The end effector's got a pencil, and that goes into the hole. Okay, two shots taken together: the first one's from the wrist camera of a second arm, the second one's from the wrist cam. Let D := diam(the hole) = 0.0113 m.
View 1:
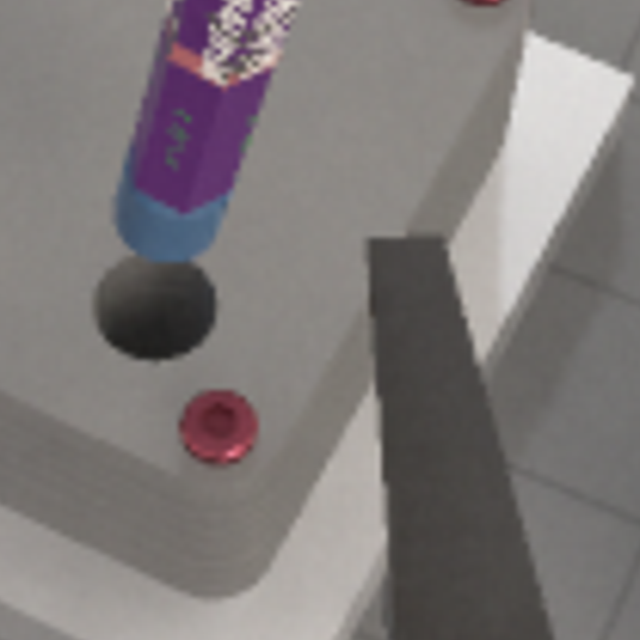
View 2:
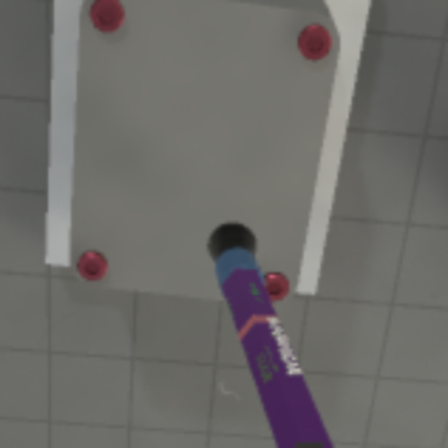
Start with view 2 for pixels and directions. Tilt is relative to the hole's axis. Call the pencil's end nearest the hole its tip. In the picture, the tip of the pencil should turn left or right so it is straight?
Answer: right

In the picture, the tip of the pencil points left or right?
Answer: left

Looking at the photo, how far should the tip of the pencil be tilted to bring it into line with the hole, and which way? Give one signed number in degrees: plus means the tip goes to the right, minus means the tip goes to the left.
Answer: 8°

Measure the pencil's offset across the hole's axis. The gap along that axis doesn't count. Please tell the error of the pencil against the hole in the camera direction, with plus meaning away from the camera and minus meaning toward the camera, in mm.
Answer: -1.3 mm

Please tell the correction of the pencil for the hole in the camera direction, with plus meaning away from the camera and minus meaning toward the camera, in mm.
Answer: +1.3 mm

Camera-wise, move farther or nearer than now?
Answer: Farther
